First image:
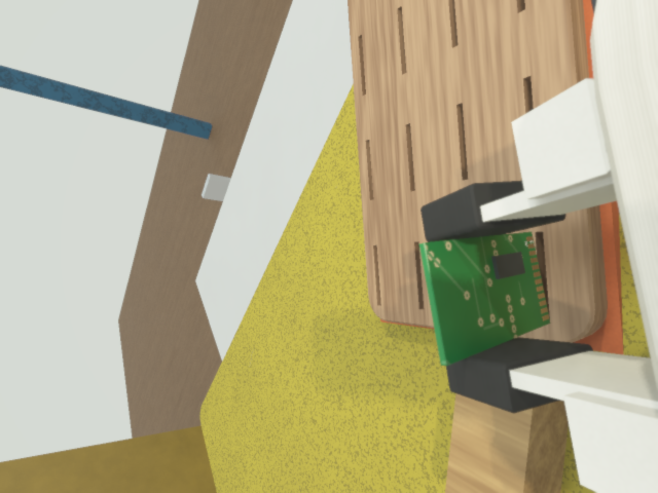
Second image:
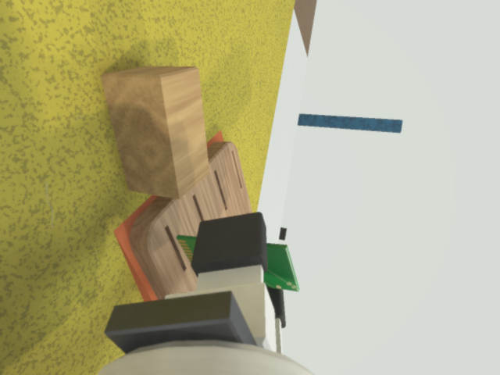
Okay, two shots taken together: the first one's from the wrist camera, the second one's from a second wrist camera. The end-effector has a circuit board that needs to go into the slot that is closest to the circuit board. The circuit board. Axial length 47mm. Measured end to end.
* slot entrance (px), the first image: (542, 276)
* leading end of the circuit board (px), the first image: (538, 277)
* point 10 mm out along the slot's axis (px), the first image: (525, 279)
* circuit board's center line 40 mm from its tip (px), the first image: (452, 298)
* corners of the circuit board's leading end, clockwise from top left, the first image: (526, 232), (532, 231), (550, 323), (544, 323)
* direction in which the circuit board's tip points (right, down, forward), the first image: [0.79, -0.07, 0.60]
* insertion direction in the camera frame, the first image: [0.80, -0.05, 0.60]
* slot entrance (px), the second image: (176, 249)
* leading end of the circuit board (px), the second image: (188, 256)
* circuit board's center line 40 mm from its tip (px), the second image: (275, 267)
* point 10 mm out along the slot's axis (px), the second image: (195, 252)
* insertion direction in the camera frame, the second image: [-0.92, -0.03, 0.40]
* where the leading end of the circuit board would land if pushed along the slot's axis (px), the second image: (173, 254)
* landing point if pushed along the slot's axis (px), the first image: (551, 274)

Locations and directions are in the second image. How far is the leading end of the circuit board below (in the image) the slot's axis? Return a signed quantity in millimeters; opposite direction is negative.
+2.3

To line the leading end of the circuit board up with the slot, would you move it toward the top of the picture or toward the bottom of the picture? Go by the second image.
up

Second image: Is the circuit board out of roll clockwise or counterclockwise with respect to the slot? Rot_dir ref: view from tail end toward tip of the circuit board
counterclockwise

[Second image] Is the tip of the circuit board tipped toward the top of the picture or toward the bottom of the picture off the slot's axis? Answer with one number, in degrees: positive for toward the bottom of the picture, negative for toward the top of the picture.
+1

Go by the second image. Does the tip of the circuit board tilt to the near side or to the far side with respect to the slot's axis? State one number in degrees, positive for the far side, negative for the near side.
+1

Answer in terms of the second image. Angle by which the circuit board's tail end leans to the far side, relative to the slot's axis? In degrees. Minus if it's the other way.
-1

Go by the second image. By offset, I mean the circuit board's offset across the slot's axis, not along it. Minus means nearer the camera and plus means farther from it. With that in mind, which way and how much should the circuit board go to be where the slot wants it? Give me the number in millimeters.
+1.4 mm

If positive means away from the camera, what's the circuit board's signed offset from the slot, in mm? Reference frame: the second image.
-1.4 mm

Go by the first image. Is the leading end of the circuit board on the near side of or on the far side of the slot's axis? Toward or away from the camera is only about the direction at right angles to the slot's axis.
near side

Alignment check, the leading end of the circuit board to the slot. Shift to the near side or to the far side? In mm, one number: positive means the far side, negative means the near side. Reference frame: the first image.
+2.7
